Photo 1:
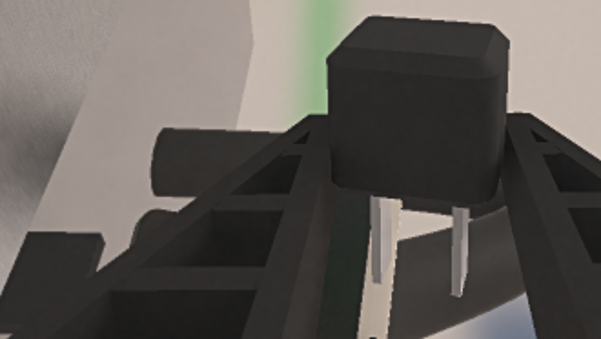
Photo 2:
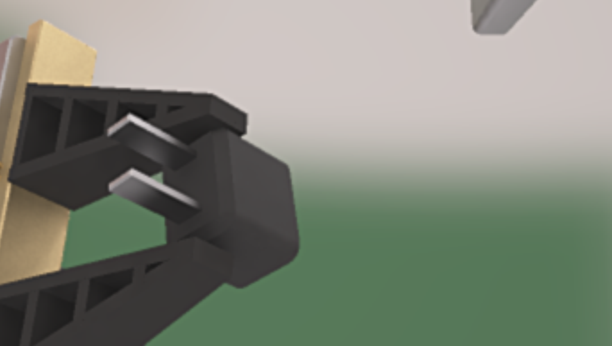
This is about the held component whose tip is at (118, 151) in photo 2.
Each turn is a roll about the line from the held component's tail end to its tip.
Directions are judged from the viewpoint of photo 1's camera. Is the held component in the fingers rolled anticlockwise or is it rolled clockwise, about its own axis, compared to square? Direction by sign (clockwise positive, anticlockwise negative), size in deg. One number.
14

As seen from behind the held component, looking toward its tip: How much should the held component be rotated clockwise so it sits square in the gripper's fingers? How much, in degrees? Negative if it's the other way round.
-14

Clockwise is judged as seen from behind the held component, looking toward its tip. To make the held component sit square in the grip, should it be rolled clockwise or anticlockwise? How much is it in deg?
14 degrees anticlockwise

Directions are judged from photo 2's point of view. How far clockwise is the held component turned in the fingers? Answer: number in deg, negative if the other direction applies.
-14
